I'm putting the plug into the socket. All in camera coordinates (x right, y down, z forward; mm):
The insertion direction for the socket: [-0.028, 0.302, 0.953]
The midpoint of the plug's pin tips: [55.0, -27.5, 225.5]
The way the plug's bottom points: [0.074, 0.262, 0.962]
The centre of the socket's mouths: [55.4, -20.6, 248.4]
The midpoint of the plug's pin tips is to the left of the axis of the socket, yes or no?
Yes
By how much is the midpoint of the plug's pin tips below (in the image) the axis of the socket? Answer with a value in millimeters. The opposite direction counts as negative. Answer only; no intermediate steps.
+0.4
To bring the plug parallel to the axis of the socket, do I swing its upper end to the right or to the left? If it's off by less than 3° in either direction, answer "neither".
Right
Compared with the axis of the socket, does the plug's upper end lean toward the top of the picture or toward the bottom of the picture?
Down
